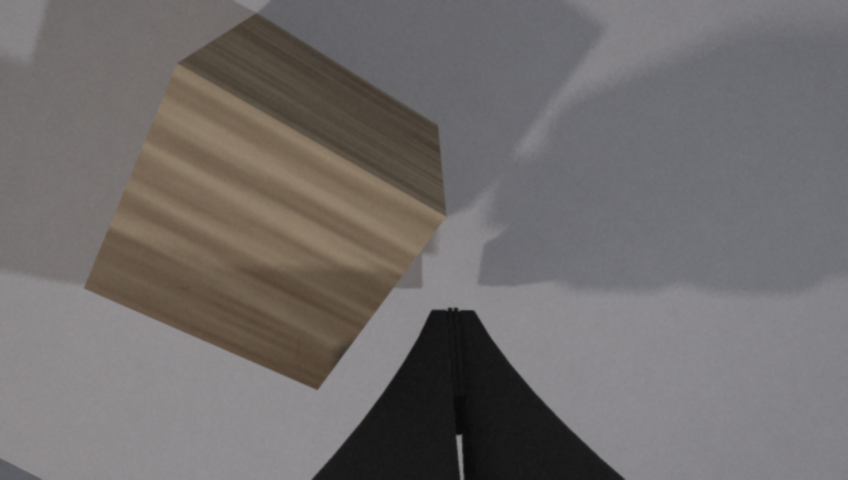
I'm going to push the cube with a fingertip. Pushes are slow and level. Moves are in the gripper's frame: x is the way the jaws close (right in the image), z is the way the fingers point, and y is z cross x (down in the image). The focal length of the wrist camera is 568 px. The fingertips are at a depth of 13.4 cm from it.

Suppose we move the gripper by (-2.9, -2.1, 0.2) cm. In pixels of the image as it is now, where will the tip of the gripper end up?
(321, 248)

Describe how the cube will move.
It slides, and turns clockwise by about 30° (seen from above).

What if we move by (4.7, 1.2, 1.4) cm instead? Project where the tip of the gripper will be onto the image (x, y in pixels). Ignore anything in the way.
(619, 327)

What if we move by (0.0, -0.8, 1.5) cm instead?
(450, 261)

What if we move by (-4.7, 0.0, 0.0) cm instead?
(250, 322)
